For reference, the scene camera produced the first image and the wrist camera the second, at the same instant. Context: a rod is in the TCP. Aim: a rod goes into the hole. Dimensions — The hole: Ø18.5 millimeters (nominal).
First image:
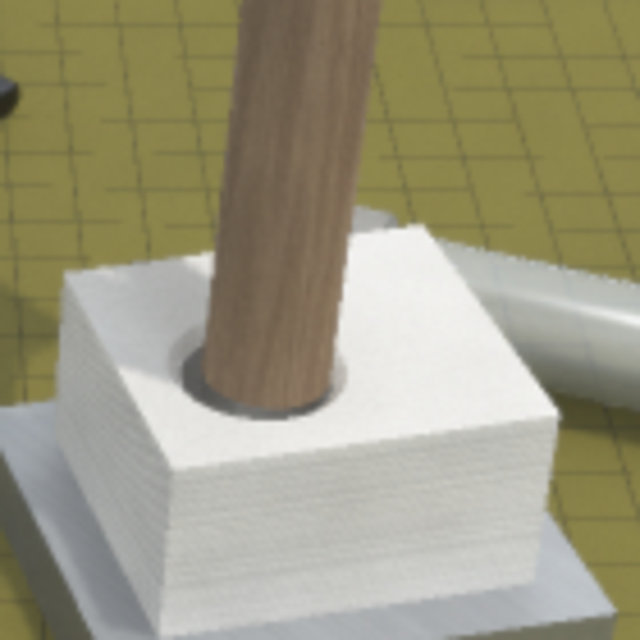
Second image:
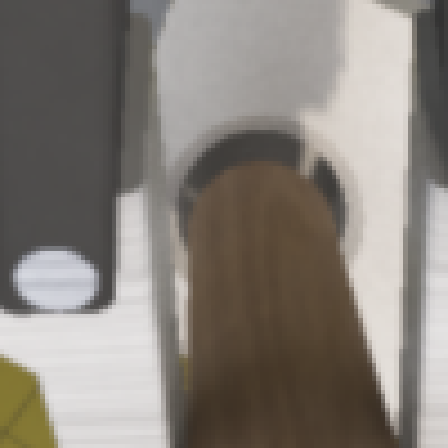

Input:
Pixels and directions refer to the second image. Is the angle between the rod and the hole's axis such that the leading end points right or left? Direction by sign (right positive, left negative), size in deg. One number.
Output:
-1
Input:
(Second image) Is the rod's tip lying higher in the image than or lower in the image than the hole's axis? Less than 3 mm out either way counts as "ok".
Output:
ok
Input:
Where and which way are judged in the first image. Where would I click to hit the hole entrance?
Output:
(257, 367)
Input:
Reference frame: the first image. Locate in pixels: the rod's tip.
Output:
(266, 371)
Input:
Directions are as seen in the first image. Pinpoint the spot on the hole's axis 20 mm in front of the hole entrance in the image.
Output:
(270, 233)
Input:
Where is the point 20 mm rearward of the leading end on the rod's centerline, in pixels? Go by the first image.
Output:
(282, 235)
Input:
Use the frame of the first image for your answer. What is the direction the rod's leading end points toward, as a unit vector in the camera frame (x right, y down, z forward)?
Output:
[0.01, 0.84, 0.54]
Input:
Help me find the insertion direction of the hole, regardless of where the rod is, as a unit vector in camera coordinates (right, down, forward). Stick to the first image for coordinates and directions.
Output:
[0.03, 0.83, 0.55]
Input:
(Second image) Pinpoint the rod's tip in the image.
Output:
(261, 235)
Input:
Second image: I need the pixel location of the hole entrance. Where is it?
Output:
(262, 219)
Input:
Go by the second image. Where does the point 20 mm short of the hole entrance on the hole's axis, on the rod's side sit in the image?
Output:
(263, 265)
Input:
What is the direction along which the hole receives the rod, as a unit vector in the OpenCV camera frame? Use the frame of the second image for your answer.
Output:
[-0.05, -0.40, 0.92]
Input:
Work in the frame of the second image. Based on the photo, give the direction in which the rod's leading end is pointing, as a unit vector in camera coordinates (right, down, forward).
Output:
[-0.08, -0.40, 0.91]
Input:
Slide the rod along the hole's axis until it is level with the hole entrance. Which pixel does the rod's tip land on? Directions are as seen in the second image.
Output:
(261, 234)
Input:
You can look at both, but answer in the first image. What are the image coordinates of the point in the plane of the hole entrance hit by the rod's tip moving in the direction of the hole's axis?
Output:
(266, 374)
